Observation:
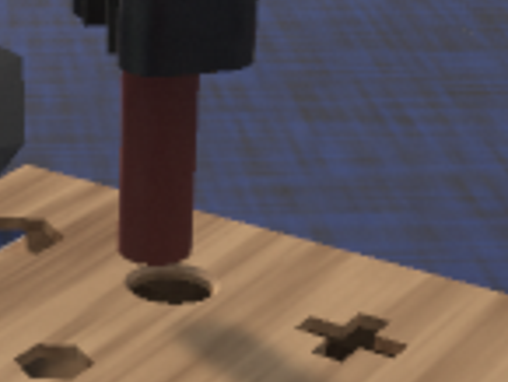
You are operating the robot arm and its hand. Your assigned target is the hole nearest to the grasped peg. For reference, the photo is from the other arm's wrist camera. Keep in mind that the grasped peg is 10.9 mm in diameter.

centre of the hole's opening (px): [171, 283]
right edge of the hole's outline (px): [213, 284]
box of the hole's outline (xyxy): [130, 265, 213, 301]
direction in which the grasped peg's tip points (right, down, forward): [0.03, 0.90, 0.44]
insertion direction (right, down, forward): [0.02, 0.91, 0.42]
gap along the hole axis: 7.6 mm
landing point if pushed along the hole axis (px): [152, 296]
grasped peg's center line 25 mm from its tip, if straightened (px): [160, 89]

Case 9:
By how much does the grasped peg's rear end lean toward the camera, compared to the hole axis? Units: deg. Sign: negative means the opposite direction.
1

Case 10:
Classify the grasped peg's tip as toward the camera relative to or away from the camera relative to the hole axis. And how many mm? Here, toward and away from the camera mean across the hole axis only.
toward, 4.7 mm

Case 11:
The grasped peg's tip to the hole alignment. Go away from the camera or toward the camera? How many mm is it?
away, 4.7 mm
